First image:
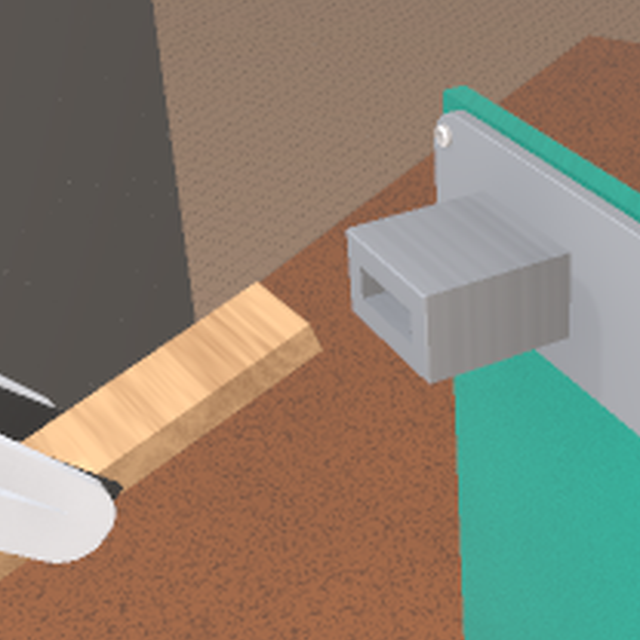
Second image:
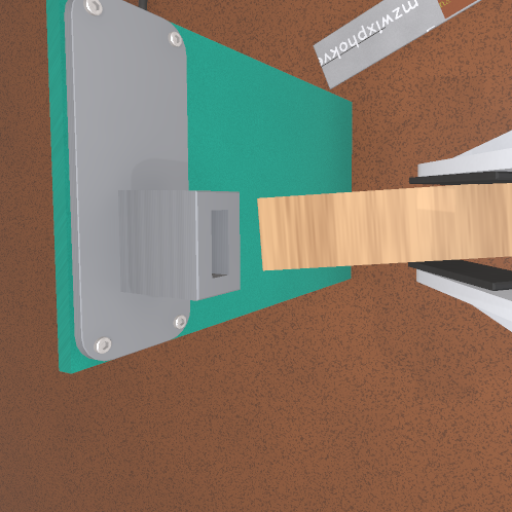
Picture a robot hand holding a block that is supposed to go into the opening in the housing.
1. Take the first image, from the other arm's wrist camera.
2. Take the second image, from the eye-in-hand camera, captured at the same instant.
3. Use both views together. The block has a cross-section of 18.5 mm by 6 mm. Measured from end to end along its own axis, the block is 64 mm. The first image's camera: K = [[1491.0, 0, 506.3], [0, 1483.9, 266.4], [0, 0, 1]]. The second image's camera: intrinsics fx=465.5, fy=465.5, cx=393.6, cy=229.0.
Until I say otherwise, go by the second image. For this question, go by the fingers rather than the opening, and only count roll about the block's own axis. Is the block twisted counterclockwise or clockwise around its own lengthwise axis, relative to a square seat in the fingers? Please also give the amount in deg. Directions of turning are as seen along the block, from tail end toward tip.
clockwise, 1°
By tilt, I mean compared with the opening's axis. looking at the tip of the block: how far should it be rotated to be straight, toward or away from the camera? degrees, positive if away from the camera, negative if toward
+18°
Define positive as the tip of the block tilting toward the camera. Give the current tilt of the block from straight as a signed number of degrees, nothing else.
18
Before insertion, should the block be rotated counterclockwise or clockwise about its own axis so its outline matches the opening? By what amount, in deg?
0°
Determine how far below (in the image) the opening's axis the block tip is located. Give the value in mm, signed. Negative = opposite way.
-3.2
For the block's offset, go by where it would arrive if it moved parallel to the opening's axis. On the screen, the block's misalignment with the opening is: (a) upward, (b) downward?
(a) upward
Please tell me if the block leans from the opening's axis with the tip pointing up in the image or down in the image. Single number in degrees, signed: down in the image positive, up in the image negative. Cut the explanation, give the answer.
6
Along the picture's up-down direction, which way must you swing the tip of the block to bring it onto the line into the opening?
Upward
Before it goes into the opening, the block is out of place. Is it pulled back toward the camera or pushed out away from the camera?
Pulled back
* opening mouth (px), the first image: [385, 304]
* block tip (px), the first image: [289, 315]
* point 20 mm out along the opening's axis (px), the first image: [282, 336]
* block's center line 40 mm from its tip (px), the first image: [85, 456]
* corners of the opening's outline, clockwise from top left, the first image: [360, 266], [410, 311], [412, 344], [362, 298]
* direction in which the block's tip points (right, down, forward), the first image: [0.76, -0.56, 0.33]
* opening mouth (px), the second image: [220, 243]
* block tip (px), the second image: [263, 233]
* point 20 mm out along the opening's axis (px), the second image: [278, 246]
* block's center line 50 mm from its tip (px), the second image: [456, 221]
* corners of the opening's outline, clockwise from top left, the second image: [211, 210], [228, 209], [228, 274], [212, 278]
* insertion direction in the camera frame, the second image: [-0.93, -0.04, 0.36]
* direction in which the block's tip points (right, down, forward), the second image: [-1.00, 0.06, 0.05]
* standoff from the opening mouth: 19.8 mm
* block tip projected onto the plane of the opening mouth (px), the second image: [204, 231]
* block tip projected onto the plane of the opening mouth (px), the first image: [394, 283]
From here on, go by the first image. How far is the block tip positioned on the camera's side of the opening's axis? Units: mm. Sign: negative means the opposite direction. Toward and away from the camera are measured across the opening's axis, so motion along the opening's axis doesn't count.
6.6
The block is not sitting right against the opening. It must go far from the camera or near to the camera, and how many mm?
Far from the camera, by 6.6 mm.
